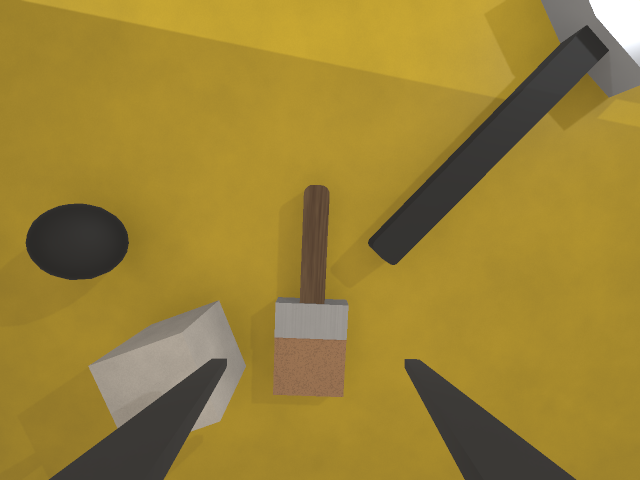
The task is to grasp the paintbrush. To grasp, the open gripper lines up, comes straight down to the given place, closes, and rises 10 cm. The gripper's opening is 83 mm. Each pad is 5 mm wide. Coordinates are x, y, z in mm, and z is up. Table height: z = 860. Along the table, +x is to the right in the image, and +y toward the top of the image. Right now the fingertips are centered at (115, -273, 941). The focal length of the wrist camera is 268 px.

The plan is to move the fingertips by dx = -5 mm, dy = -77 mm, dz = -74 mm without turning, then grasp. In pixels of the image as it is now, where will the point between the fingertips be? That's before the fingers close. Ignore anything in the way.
(309, 404)

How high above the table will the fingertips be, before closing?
7 mm

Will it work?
No.

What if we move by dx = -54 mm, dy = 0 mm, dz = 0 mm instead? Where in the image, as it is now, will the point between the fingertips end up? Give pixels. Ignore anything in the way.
(199, 363)

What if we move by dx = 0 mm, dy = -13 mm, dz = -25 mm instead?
(316, 360)

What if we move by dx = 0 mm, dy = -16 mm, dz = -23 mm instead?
(316, 367)

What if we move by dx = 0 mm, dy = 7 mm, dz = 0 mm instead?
(315, 347)
